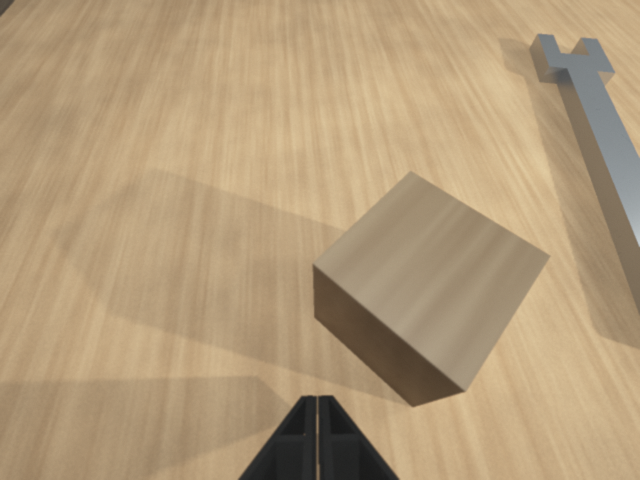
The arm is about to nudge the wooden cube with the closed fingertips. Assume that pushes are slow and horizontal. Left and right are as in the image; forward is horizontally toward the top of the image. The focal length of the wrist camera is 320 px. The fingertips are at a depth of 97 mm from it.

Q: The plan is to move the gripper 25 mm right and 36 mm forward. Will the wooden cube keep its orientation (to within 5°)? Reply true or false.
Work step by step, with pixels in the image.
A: The push goes from (317, 410) to (386, 297).
In the image, it goes mostly up.
The center of mass is at (411, 292). Projected to the push's height, it's at (401, 307).
The push's line passes left of the center of mass.
Pushing up, left of the center of mass, turns it clockwise.
Answer: false

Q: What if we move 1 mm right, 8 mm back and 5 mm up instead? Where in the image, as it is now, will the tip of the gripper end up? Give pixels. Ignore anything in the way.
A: (320, 443)
